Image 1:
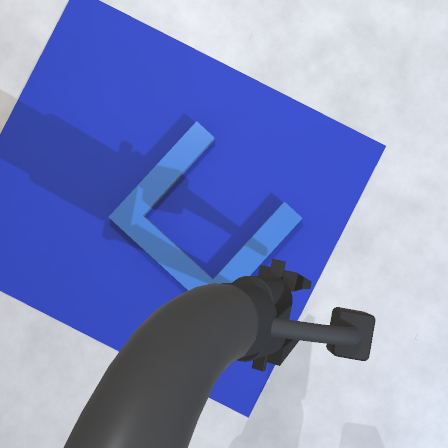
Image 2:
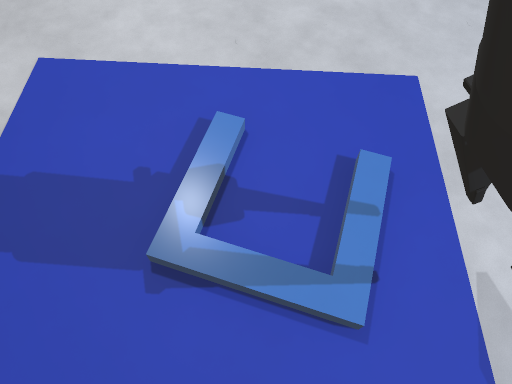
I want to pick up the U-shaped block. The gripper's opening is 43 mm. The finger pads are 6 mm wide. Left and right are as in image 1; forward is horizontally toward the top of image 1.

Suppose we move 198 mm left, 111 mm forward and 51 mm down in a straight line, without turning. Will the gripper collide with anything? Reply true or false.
true
